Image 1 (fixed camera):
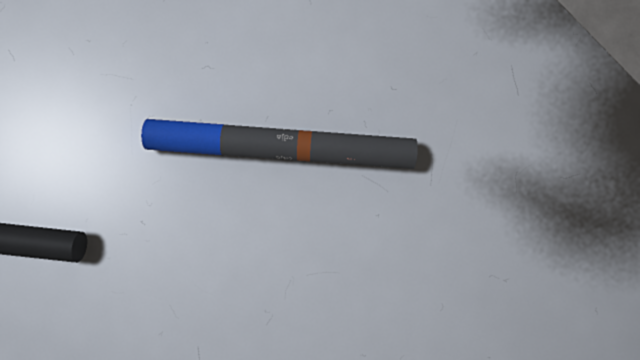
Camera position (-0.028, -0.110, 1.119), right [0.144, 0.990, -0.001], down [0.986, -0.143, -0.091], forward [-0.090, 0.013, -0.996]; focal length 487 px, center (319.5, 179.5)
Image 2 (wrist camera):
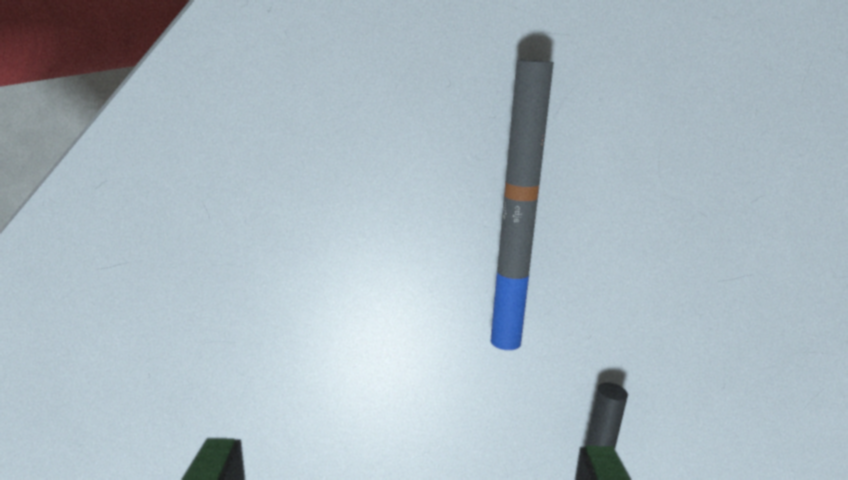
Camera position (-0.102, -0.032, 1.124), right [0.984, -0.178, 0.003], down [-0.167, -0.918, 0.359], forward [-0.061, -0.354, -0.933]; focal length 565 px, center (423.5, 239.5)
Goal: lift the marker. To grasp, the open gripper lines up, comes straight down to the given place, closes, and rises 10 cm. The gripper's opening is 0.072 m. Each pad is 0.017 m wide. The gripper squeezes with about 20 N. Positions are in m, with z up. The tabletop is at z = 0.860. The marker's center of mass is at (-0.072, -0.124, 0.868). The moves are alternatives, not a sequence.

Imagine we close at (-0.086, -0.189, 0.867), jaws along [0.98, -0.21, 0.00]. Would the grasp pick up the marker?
Yes

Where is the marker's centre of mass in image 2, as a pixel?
(519, 215)

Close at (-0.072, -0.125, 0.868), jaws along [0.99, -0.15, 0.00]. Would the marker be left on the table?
No.

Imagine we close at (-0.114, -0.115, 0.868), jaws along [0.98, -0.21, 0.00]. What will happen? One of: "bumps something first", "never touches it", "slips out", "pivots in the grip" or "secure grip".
bumps something first

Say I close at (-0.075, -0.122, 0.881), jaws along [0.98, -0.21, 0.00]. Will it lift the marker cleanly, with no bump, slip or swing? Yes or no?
No

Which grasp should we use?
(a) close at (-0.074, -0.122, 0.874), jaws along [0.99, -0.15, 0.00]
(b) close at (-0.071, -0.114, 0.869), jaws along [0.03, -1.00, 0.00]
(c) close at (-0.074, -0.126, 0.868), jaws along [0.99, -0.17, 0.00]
(c)

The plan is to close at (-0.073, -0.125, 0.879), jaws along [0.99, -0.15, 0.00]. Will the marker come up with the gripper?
No
